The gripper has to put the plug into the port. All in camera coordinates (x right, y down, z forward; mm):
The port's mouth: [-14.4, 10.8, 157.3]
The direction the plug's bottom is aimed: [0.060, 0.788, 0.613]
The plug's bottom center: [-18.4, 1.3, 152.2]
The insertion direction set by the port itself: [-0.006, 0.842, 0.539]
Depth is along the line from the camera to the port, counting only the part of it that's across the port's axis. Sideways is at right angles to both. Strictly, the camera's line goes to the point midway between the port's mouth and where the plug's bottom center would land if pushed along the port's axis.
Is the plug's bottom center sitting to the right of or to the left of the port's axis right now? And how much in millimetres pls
Left, 4 mm
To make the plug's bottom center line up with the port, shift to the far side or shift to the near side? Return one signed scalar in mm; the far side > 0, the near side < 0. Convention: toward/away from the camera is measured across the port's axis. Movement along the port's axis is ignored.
-1
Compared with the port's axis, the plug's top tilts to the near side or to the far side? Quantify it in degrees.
Near side, 4.8°
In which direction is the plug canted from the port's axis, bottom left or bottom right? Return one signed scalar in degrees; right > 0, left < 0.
4.4
